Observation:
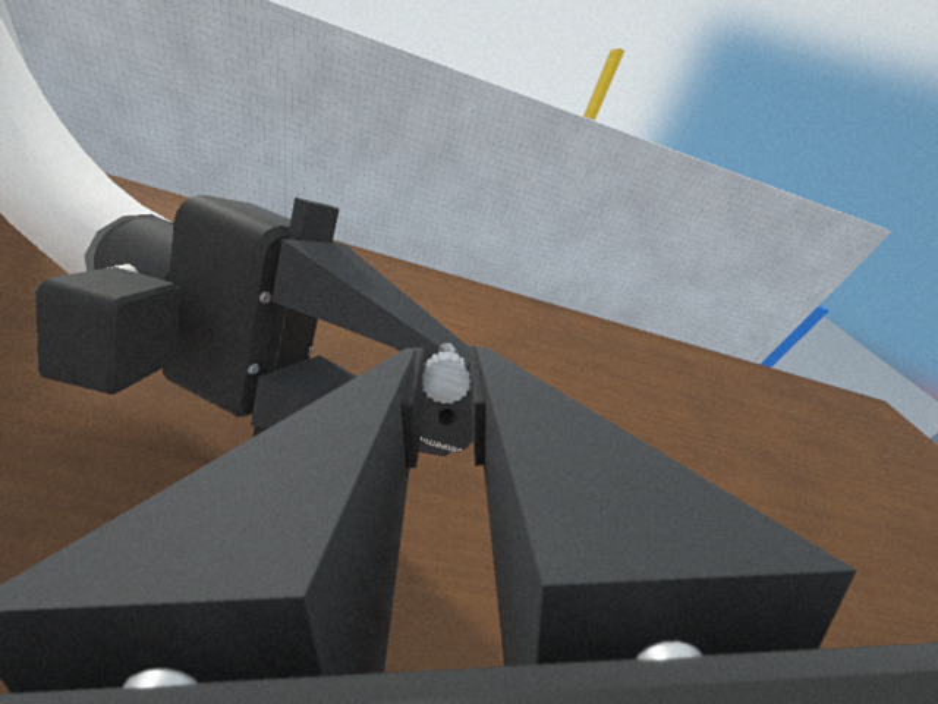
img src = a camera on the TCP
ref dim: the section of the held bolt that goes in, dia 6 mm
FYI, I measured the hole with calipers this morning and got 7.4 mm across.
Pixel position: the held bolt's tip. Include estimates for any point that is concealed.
[447, 350]

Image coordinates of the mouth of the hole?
[446, 418]

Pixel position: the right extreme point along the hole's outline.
[455, 418]

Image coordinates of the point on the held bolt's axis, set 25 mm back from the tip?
[446, 380]

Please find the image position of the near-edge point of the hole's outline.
[446, 410]

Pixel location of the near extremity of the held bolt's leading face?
[447, 342]

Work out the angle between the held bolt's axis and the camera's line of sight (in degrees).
21°

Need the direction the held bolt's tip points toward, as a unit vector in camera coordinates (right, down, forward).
[-0.04, -0.36, 0.93]

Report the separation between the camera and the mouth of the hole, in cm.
15.4 cm

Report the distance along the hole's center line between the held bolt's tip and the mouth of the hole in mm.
6.6 mm

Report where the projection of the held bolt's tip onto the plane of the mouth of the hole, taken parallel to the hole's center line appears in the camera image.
[447, 344]

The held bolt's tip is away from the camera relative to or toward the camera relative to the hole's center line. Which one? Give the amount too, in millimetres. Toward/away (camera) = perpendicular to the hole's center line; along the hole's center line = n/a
toward, 31.5 mm

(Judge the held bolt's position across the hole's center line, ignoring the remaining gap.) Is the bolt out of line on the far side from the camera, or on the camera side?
On the camera side, 31.5 mm.

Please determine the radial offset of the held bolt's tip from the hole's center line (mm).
31.5 mm
